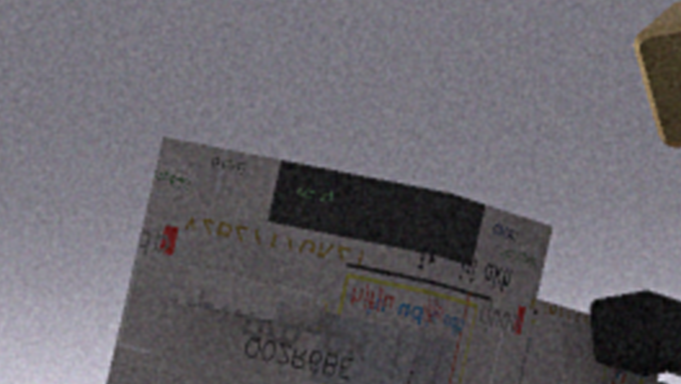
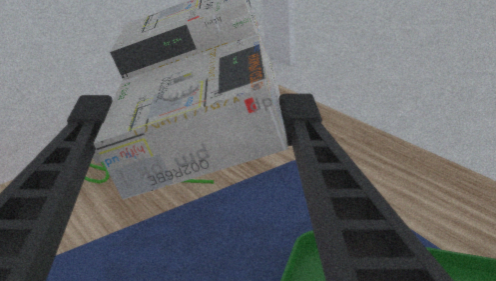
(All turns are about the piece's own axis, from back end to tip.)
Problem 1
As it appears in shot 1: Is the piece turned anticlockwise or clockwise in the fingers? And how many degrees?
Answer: 20° clockwise

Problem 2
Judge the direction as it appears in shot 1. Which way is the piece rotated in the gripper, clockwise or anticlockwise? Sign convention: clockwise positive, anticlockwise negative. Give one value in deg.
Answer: 20

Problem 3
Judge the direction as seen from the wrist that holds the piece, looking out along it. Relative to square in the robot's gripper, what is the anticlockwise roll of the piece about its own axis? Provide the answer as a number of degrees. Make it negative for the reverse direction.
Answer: 20

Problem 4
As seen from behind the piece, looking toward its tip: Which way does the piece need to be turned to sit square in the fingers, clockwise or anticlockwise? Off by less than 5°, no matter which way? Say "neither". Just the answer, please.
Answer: clockwise

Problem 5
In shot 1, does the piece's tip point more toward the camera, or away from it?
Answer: toward
